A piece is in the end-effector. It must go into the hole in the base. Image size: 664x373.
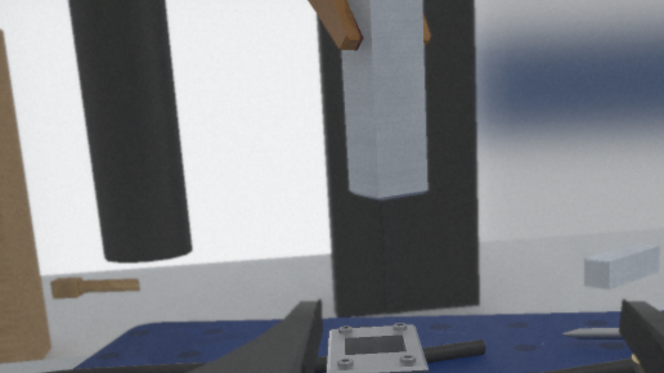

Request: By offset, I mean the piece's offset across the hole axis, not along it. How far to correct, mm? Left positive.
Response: 6.3 mm
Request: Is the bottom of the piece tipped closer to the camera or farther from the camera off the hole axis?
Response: Farther
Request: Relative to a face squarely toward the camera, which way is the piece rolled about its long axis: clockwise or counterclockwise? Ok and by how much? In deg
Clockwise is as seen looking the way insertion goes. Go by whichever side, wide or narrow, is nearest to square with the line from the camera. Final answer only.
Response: Counterclockwise, 32 degrees
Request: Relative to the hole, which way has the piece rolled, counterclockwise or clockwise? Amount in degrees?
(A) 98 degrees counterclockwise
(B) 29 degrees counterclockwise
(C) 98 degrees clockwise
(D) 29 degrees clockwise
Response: B
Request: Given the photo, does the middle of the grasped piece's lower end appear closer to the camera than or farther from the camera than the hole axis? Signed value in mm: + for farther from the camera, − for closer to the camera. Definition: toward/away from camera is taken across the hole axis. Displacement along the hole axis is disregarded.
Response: 0.7
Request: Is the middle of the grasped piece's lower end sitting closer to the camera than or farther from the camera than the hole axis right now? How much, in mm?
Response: Farther, 0.7 mm
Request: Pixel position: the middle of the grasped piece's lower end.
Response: [388, 193]
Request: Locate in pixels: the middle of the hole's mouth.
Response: [374, 344]
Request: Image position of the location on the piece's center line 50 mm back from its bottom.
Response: [380, 16]
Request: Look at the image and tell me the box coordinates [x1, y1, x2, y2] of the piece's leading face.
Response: [354, 187, 423, 200]
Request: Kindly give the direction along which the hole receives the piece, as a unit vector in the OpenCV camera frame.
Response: [0.04, 0.97, 0.24]
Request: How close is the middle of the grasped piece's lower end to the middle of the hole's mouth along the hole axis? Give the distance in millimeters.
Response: 46.9 mm
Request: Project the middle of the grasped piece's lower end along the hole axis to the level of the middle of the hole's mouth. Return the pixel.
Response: [394, 343]
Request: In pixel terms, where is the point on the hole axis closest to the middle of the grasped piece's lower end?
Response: [367, 194]
